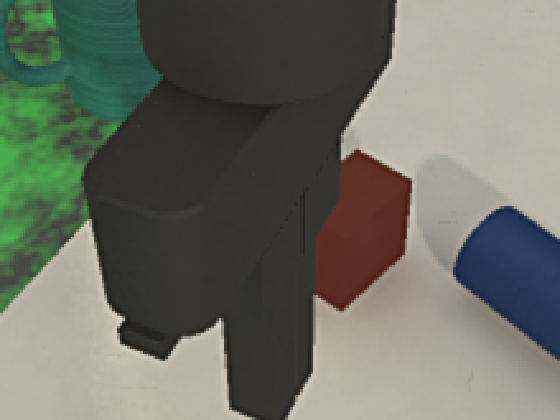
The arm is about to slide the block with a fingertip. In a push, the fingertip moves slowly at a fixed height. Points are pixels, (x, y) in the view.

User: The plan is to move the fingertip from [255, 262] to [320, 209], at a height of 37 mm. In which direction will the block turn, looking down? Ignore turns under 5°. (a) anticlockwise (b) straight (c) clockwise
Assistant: c
